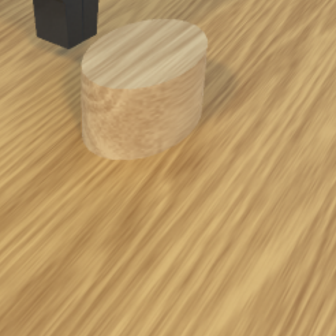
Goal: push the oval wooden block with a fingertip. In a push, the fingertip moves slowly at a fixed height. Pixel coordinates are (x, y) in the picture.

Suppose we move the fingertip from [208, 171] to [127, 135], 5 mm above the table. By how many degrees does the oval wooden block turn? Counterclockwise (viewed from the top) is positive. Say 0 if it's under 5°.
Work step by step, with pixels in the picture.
In the picture, it goes mostly left.
The center of mass is at [144, 85]. Projected to the push's height, it's at [143, 107].
The push's line passes below the center of mass.
Pushing left, below the center of mass, turns it clockwise.
Answer: -17
